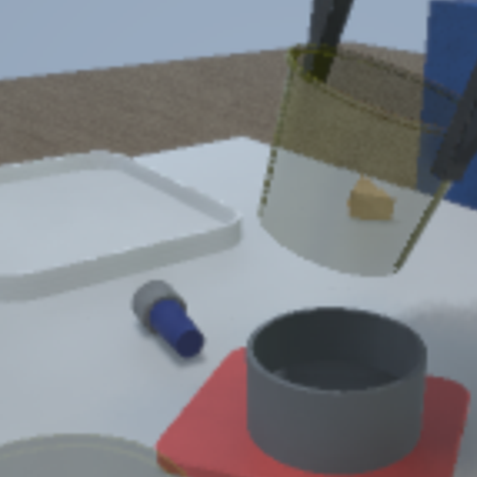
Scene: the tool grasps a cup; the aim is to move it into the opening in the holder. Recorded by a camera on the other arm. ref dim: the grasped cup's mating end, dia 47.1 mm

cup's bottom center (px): (331, 234)
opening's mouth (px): (336, 346)
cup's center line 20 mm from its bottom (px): (354, 176)
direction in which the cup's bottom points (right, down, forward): [-0.32, 0.86, 0.41]
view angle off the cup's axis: 67 deg
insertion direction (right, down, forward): [-0.02, 0.93, 0.36]
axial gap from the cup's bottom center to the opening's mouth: 34 mm
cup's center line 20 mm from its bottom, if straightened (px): (333, 171)
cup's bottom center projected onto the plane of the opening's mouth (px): (328, 334)
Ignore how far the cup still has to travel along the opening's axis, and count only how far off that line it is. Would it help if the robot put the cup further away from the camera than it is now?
No
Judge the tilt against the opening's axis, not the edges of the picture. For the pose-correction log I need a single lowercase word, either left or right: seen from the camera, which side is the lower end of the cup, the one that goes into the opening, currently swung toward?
left
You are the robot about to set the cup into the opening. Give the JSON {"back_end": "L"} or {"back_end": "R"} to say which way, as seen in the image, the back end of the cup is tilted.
{"back_end": "R"}
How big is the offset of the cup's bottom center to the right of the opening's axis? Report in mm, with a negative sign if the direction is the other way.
-3
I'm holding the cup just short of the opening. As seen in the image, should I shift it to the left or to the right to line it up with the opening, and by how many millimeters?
To the right, 3 mm
